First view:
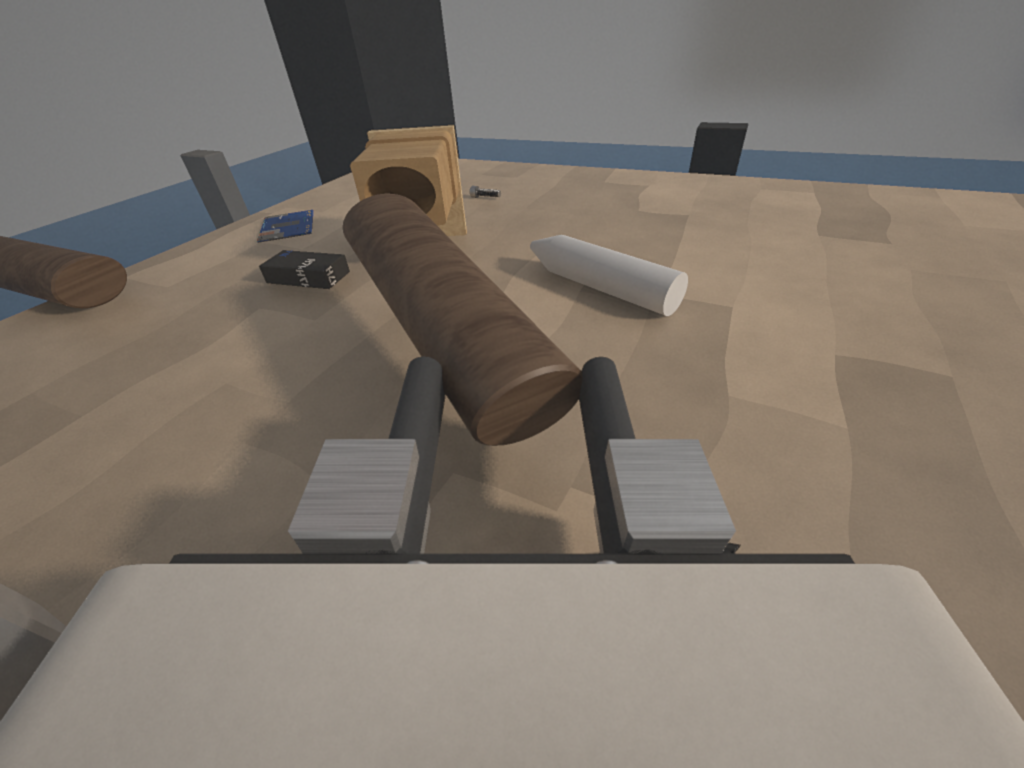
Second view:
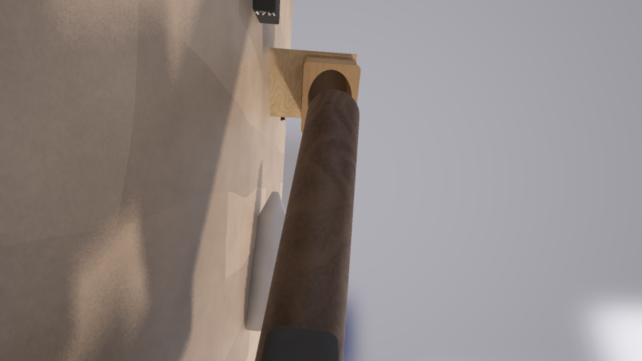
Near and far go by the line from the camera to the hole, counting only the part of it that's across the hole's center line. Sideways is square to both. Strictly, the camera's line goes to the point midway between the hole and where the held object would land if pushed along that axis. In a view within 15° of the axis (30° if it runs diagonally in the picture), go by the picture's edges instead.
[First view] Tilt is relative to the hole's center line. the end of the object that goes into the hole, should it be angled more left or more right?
right
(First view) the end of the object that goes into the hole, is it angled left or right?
left
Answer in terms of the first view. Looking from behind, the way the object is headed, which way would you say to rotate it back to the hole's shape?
Counterclockwise.
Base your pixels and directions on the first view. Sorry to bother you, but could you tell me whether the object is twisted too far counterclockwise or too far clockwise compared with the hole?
Clockwise
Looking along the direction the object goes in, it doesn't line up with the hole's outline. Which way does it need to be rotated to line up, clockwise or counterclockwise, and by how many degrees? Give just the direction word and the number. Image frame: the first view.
counterclockwise 3
